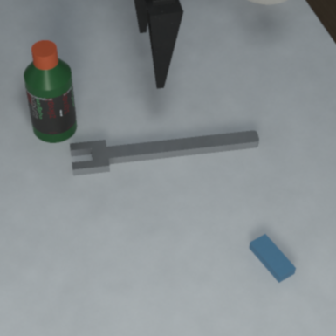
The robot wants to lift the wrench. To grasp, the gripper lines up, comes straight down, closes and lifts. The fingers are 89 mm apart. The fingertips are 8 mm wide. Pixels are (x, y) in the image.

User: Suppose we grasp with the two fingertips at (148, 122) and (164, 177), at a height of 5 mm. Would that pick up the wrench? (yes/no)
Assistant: yes
